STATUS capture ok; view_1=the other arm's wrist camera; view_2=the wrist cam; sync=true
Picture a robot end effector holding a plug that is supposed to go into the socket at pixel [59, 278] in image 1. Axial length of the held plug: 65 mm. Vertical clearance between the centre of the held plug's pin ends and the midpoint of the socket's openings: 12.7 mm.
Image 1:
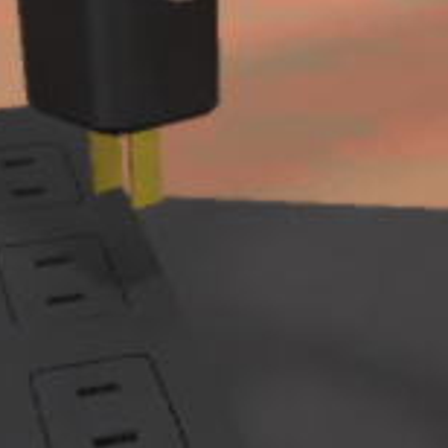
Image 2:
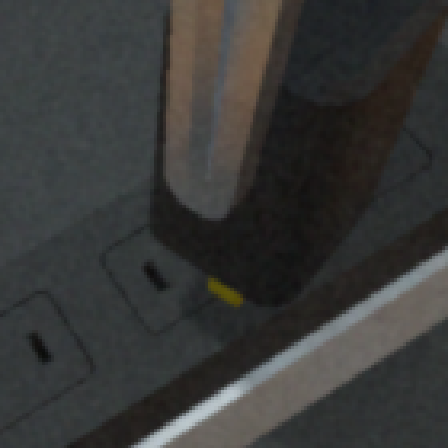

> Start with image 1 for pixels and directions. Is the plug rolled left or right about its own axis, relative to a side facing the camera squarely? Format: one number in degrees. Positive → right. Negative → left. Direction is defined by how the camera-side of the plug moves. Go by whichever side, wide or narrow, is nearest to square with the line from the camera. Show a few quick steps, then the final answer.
Across its bottom, its midline runs from (113, 201) to (140, 193)
Square to the camera, that would run from (110, 198) to (143, 196)
So it's rolled about 34° right
Answer: 34

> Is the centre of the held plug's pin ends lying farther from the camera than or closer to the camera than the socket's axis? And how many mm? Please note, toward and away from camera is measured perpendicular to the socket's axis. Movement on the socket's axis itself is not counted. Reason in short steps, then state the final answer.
Image 1: bottom at (127, 197), socket at (59, 278)
Image 2: bottom at (244, 272), socket at (181, 259)
Let g be the gap along the axis, d the offset away from image 1's camera, and s the offset to the right in image 1
s ≈ 13.6 mm
In image 1 it looks 15.0 mm out along the axis: 0.81 g + 0.58 d - 0.02 s = 15.0
In image 2 it looks 10.3 mm across the axis (right is positive): 0.99 d + 0.14 s = 10.3
Solving: g = 12.8 mm, d = 8.5 mm
Answer: 8.5 mm farther

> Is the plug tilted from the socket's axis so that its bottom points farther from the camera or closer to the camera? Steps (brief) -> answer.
Bottom at (127, 197)
30 mm back along its center line: (118, 40)
If it were straight, that would be at (126, 52)
The difference has a component of 15.4 px farther from the camera
At about 2.38 px/mm, that's 15.4 / 2.38 = 6.5 mm
Its top leans asin(6.5 / 30) = 13° that way, so its bottom points closer to the camera
Answer: closer

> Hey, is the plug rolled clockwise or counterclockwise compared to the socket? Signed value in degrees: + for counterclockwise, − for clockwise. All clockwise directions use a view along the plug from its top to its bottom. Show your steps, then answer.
Across its bottom, its midline runs from (113, 201) to (140, 193)
Matched to the socket, that would run from (111, 199) to (143, 195)
So it's rolled about 22° counterclockwise
Answer: 22

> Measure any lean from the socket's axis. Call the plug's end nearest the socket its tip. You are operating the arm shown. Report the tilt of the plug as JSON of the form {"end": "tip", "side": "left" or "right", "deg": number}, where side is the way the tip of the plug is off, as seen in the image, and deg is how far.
{"end": "tip", "side": "right", "deg": 2}
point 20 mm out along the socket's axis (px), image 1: (54, 189)
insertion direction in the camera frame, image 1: [-0.03, 0.78, 0.62]
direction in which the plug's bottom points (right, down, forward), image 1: [0.03, 0.90, 0.44]
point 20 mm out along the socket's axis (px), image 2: (169, 209)
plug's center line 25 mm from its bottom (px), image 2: (266, 186)
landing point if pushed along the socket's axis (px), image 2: (248, 301)
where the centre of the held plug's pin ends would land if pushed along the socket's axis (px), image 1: (127, 251)

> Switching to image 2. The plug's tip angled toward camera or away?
toward

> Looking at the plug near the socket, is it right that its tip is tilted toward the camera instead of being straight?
Yes

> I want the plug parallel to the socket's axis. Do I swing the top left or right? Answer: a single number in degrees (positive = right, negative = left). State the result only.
-12

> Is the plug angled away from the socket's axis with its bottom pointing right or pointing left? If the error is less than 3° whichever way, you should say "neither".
left
